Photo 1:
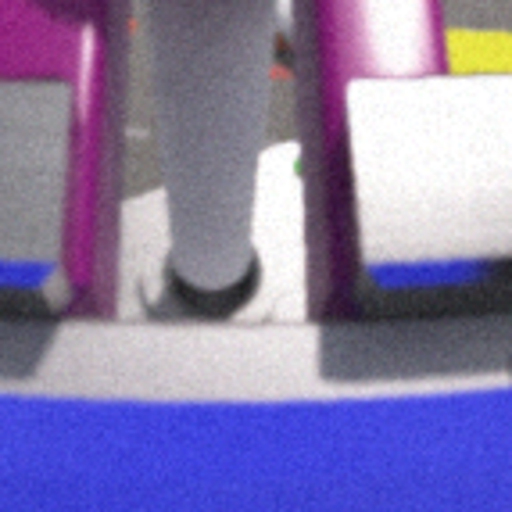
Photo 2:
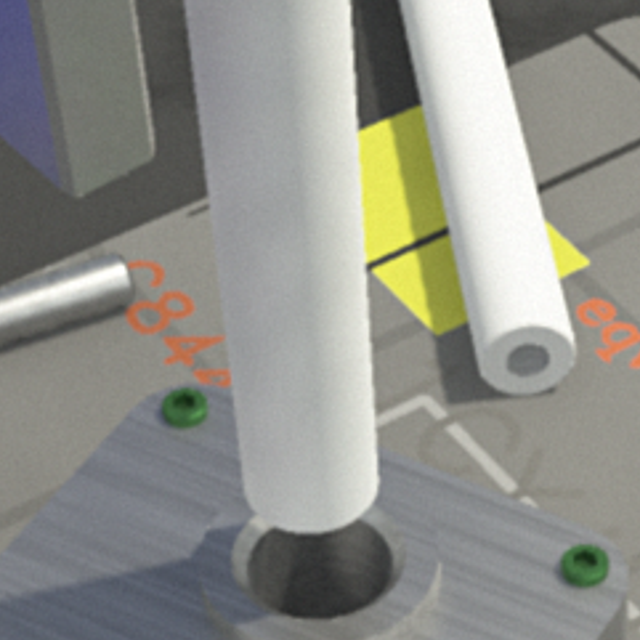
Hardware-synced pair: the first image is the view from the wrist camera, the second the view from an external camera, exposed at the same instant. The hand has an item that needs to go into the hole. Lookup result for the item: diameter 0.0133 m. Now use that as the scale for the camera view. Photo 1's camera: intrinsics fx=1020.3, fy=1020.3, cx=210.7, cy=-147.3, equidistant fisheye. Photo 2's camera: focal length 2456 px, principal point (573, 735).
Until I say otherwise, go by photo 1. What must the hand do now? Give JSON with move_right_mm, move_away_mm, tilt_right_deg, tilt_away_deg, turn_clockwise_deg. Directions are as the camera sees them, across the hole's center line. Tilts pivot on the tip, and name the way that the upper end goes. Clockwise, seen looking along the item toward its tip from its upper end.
{"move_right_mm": 0.0, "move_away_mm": 0.0, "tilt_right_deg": -1, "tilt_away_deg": 0, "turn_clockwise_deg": 0}
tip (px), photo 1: (211, 252)
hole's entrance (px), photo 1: (212, 271)
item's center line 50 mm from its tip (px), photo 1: (211, 124)
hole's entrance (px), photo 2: (319, 556)
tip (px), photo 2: (311, 483)
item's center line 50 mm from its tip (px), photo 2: (273, 72)
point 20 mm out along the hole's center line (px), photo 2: (304, 416)
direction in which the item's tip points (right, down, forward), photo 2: [-0.02, 0.60, 0.80]
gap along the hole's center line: 10.7 mm
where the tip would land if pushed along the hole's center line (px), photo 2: (319, 556)
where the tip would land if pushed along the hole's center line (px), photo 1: (212, 271)
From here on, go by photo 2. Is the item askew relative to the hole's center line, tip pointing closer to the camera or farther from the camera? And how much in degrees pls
farther, 1°
